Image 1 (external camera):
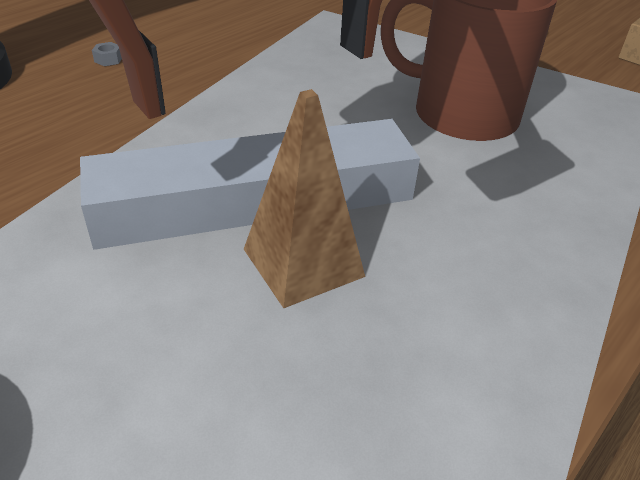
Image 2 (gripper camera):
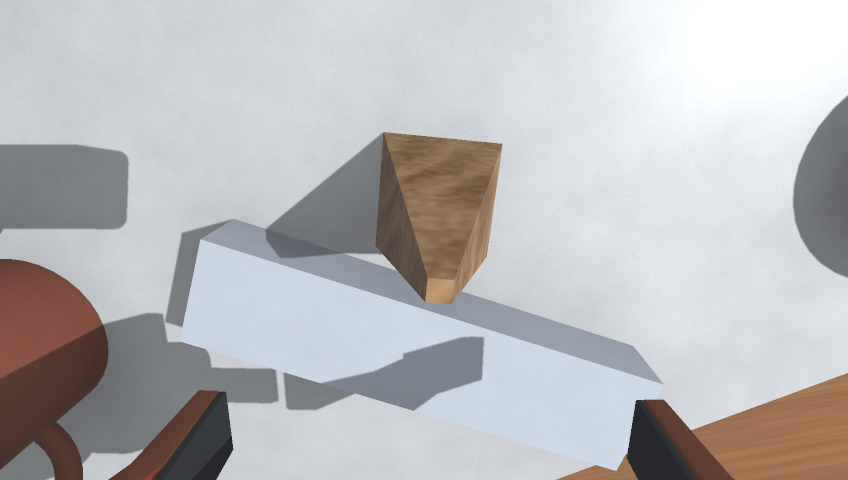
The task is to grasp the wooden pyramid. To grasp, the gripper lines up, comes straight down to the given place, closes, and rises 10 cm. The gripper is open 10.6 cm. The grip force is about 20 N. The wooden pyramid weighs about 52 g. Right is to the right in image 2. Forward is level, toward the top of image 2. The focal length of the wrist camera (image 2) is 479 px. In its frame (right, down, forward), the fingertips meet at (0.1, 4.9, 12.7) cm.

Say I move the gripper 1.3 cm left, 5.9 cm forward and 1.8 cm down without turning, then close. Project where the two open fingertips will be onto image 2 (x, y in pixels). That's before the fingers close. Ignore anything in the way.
(184, 187) and (581, 192)

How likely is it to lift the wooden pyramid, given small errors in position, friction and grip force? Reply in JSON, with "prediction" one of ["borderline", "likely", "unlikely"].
{"prediction": "borderline"}
